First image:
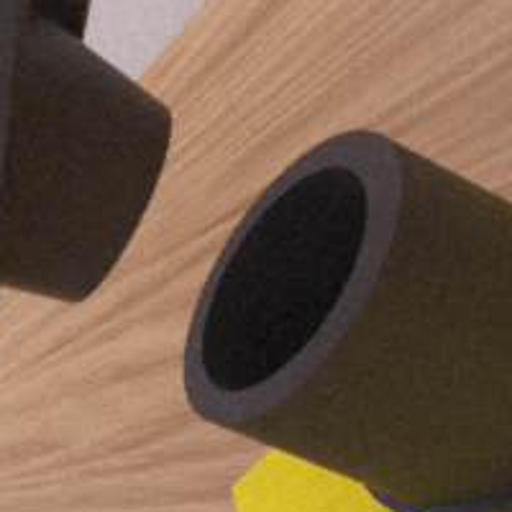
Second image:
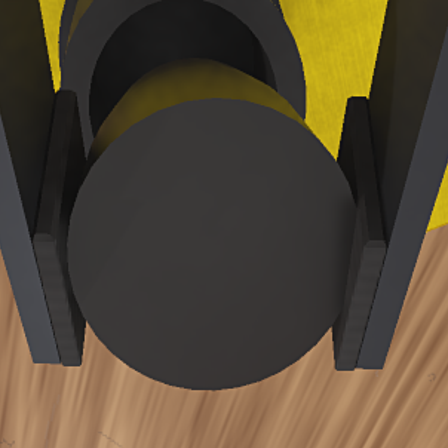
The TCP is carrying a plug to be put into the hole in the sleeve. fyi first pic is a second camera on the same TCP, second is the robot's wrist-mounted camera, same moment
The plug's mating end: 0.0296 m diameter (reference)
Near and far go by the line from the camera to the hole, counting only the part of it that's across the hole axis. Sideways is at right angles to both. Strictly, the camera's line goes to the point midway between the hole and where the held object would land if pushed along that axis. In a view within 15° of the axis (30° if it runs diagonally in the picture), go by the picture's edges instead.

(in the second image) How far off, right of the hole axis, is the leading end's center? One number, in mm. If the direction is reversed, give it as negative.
0
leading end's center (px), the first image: (113, 207)
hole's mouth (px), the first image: (273, 282)
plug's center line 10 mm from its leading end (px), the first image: (39, 174)
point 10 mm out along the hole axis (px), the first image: (207, 251)
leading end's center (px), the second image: (194, 164)
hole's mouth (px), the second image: (184, 114)
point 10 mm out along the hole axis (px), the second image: (188, 134)
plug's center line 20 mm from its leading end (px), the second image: (206, 221)
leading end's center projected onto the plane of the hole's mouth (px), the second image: (184, 113)
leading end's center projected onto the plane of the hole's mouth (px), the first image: (274, 282)
